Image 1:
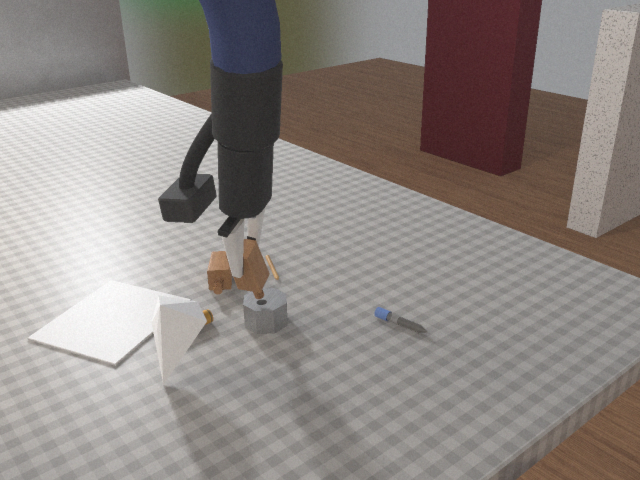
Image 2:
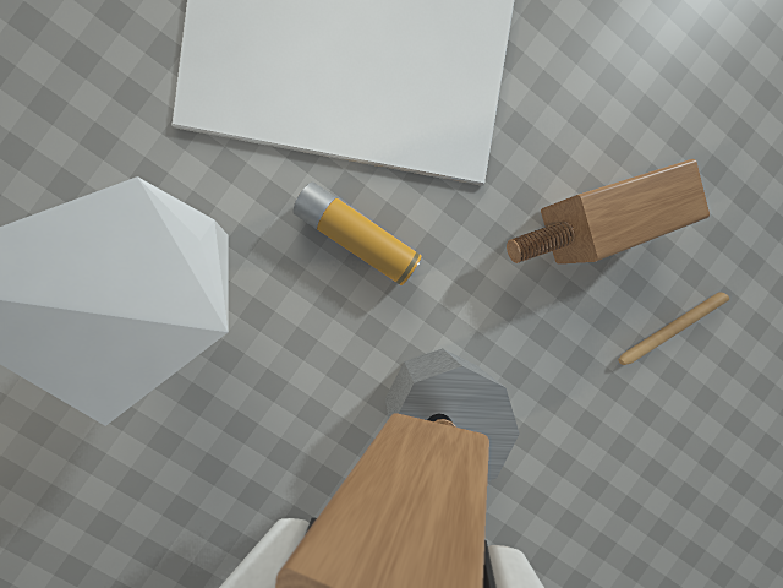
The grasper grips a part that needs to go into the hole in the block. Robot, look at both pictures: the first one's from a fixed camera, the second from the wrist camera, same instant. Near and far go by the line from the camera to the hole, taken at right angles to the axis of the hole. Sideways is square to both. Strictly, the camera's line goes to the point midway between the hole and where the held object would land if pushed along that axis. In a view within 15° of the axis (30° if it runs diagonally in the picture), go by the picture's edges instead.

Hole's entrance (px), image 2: x=438, y=428
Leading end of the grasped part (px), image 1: x=259, y=295
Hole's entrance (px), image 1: x=261, y=302
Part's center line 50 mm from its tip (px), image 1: x=246, y=262
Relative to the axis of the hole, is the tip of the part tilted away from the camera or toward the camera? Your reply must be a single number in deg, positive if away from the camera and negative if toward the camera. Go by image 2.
14
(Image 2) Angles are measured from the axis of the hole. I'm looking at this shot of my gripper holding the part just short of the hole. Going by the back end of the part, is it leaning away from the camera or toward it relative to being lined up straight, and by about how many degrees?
Toward the camera, 14°
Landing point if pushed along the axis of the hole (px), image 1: x=260, y=301
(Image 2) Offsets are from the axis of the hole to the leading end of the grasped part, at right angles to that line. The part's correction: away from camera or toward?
Away from the camera.
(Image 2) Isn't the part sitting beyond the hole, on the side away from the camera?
No
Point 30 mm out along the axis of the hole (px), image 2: x=467, y=486
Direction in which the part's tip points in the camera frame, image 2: [0.29, 0.01, 0.96]
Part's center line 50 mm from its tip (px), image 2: x=405, y=556
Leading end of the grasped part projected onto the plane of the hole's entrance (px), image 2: x=439, y=423
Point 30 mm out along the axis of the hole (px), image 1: x=260, y=275
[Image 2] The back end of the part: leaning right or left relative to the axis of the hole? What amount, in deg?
Left, 18°
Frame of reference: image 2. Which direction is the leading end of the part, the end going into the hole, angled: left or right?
right
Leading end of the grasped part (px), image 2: x=444, y=434
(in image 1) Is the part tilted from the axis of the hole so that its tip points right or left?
Right
